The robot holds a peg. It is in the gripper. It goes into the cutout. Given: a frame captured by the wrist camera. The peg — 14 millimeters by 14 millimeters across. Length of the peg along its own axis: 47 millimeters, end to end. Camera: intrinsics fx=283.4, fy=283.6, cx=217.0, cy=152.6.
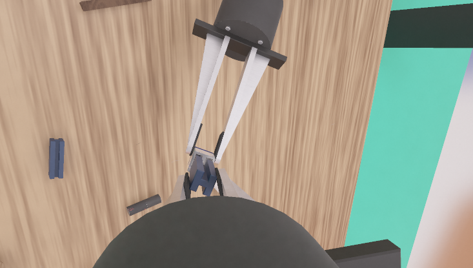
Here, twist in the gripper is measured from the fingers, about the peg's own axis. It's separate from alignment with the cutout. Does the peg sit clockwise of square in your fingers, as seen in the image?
Yes

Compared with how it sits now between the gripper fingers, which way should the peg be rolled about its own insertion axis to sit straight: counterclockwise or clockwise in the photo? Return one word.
counterclockwise

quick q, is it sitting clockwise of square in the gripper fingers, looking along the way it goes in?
yes

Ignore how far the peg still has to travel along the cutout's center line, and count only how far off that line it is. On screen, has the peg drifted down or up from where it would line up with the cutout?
Up
